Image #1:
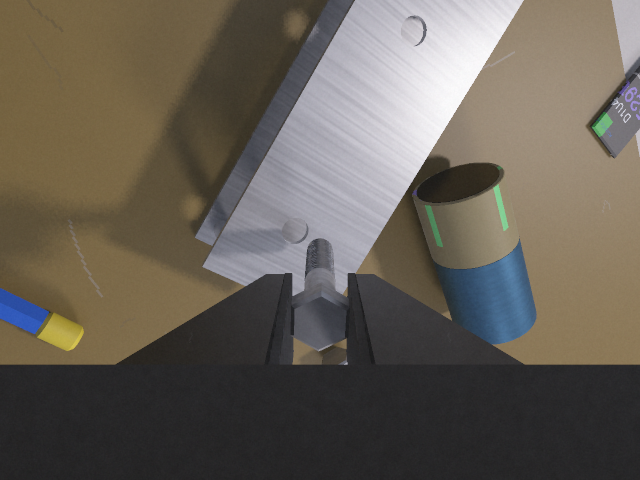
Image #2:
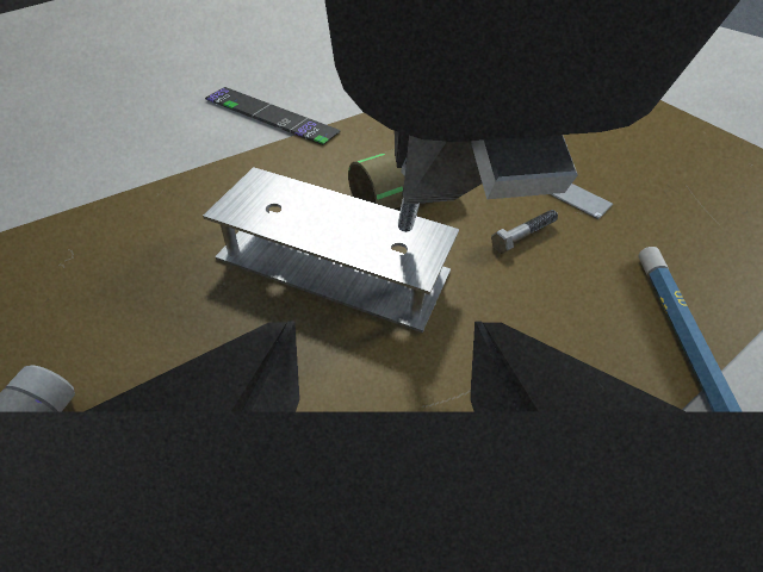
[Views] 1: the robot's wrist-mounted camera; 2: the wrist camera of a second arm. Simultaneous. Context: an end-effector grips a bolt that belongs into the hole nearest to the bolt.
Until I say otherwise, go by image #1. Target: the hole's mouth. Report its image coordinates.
[295, 231]

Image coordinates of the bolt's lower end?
[320, 249]

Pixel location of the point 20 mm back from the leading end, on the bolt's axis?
[320, 284]

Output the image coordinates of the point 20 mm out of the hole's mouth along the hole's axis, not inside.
[321, 259]

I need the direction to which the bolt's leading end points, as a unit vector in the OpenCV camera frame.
[0.00, -0.31, 0.95]

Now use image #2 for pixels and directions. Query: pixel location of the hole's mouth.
[399, 248]

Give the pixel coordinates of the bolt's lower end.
[405, 225]

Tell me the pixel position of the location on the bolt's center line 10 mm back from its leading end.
[408, 210]

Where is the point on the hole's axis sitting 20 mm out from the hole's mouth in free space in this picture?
[403, 206]

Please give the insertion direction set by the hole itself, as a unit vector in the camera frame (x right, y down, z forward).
[-0.05, 0.66, 0.75]

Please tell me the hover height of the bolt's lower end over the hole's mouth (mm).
8

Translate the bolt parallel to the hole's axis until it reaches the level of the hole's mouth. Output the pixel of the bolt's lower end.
[403, 241]

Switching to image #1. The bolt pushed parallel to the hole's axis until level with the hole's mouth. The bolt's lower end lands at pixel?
[309, 239]

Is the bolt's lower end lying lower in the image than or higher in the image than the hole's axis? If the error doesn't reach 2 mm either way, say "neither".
Lower

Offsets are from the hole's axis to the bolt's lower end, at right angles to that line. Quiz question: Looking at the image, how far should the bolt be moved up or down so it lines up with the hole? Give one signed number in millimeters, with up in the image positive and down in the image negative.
+2 mm

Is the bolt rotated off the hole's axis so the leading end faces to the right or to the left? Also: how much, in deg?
17.9 deg right

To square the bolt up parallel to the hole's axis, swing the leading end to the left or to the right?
Left

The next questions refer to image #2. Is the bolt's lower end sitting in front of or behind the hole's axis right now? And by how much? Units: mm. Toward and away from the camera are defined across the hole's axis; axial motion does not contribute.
4 mm behind

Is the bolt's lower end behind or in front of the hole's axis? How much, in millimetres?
4 mm behind

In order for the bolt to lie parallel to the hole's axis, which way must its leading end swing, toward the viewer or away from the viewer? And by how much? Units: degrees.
17.5 deg toward

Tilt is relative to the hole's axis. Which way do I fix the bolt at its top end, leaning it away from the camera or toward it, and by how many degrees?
Away from the camera, 17.5°
